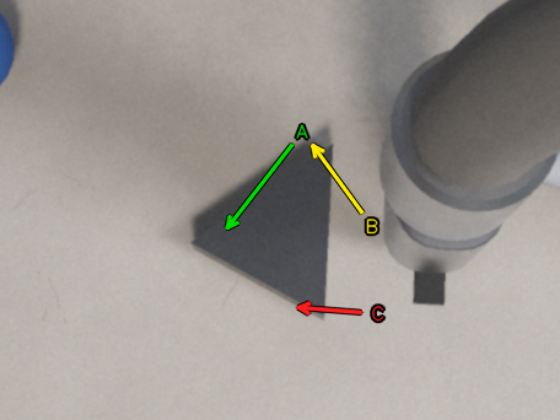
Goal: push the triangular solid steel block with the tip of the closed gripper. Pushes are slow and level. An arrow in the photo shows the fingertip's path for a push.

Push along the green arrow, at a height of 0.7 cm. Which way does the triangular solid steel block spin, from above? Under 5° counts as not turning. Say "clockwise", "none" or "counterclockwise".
counterclockwise
